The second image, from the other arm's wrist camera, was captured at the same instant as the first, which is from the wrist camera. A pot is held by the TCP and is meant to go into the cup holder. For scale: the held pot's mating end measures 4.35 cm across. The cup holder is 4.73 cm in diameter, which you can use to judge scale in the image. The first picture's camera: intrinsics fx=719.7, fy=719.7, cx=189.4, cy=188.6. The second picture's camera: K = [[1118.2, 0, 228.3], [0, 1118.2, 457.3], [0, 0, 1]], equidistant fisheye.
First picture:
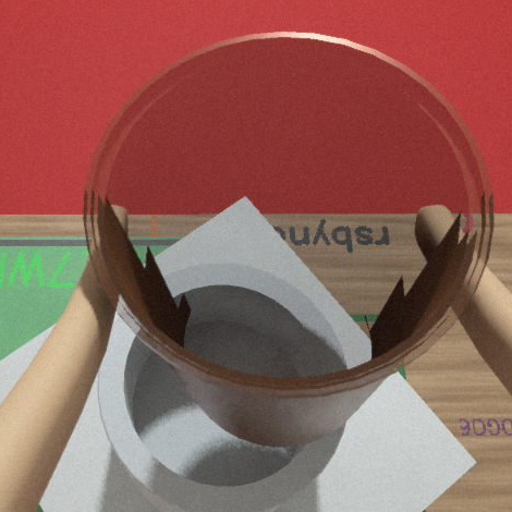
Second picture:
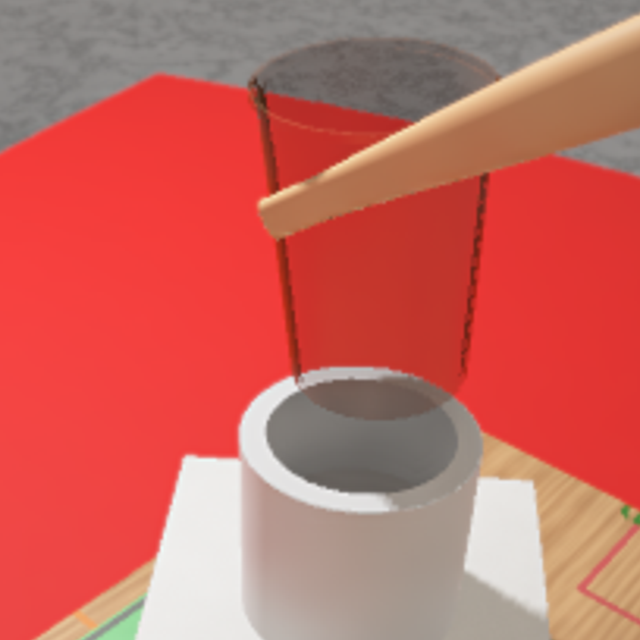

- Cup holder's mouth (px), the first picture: (223, 379)
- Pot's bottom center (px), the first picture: (276, 345)
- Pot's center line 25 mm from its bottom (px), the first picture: (277, 309)
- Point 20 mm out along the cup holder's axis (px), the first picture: (227, 357)
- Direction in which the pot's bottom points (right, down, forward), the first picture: [0.09, 0.47, 0.88]
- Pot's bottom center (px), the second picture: (379, 363)
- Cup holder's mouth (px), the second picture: (362, 432)
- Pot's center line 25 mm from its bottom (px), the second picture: (378, 277)
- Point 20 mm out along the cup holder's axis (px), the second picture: (366, 364)
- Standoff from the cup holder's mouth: 12.7 mm
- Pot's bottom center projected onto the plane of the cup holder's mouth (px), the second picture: (376, 405)
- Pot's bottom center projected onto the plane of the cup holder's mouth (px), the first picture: (270, 359)
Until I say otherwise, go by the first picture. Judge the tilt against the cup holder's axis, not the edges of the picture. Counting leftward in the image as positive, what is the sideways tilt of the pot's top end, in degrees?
5°
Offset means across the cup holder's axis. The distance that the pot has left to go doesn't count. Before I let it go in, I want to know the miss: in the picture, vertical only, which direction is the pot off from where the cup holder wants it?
Up
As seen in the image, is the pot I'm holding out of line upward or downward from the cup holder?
upward
